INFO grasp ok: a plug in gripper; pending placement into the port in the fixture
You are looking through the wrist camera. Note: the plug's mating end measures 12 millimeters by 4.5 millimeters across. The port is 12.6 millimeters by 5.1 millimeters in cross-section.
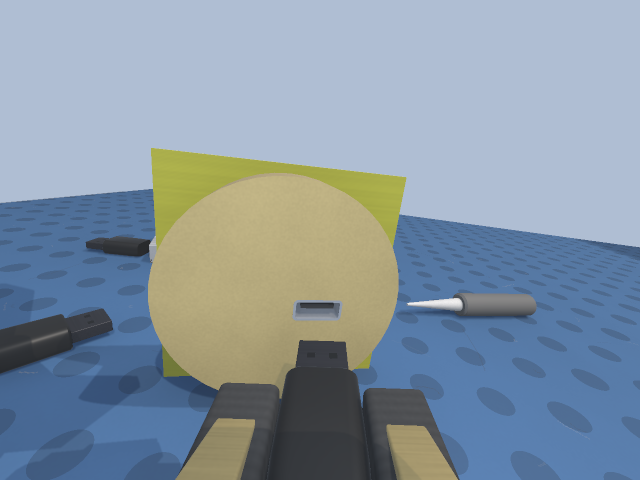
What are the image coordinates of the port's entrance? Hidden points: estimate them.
(317, 310)

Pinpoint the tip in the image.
(322, 347)

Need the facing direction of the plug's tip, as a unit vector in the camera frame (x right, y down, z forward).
[0.03, -0.27, 0.96]

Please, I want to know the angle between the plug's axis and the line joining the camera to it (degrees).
38°

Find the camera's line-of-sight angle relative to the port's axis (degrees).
33°

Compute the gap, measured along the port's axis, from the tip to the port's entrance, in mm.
8.7 mm

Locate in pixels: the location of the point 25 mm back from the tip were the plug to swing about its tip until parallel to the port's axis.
(349, 444)

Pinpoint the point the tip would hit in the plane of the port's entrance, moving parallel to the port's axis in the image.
(316, 327)

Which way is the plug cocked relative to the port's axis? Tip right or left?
right

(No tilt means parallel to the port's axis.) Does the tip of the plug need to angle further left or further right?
Further left

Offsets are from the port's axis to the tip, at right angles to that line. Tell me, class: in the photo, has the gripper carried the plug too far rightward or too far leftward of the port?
It has carried it too far leftward.

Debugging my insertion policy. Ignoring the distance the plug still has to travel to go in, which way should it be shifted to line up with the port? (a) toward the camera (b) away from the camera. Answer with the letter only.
a

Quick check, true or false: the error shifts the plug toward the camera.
False

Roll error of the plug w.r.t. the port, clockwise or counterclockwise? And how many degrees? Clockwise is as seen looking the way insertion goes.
counterclockwise, 5°

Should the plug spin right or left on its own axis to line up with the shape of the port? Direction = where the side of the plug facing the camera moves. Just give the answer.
right

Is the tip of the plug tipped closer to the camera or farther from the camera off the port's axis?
farther

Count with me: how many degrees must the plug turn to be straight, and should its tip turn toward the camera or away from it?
4 degrees, toward the camera.
